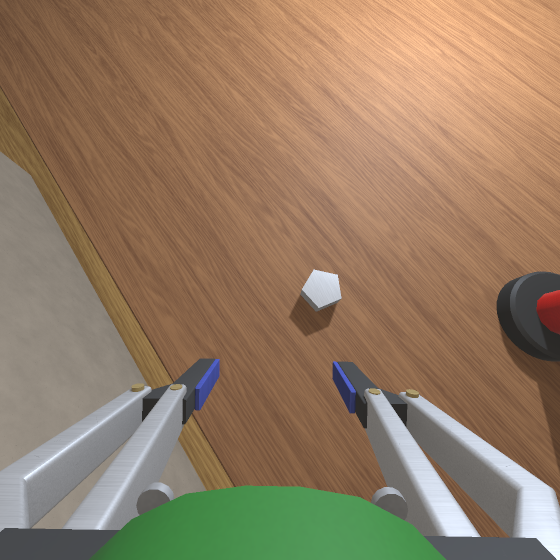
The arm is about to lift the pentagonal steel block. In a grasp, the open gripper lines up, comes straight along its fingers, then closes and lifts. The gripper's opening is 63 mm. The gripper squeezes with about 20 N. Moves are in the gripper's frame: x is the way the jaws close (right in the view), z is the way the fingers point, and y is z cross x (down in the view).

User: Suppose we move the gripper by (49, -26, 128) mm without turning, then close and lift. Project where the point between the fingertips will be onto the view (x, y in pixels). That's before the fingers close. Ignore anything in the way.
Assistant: (325, 300)

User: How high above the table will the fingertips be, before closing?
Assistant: 7 mm

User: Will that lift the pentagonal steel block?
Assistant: Yes
